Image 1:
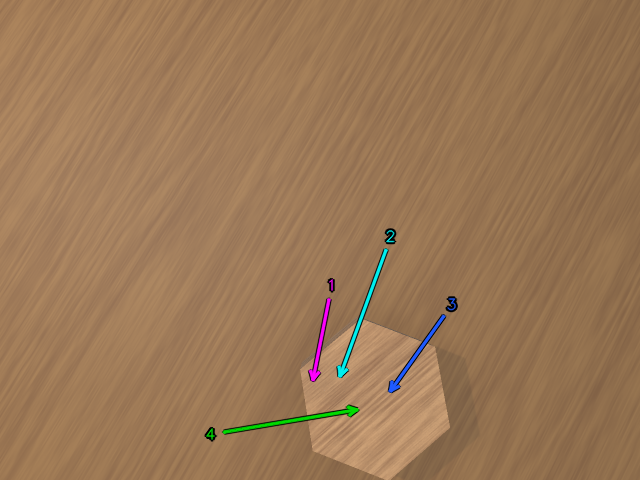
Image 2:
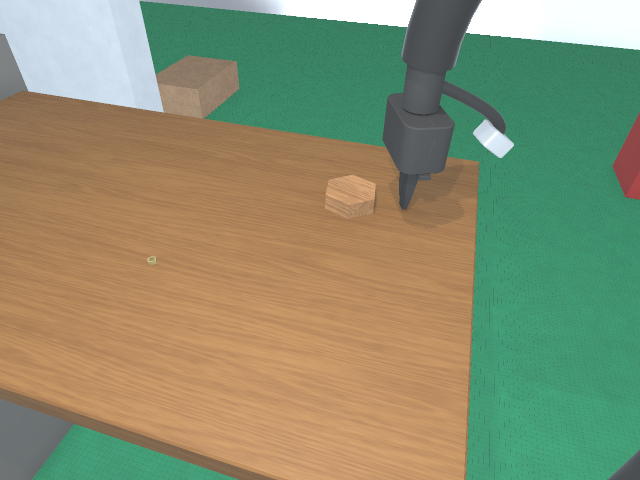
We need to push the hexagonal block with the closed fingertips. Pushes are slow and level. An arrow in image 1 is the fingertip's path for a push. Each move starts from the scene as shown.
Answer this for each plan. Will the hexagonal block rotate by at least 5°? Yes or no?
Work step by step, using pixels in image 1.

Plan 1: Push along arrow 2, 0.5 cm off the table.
Center of mass: (371, 393)
Path: (385, 250) to (340, 375)
Looking along the push, its line passes 1.7 cm right of the center of mass.
Pushing on the right turns it counterclockwise.
Answer: Yes

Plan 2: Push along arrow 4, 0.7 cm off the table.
Center of mass: (371, 393)
Path: (224, 431) to (356, 409)
Looking along the push, its line passes 0.8 cm right of the center of mass.
Pushing on the right turns it counterclockwise.
Answer: Yes
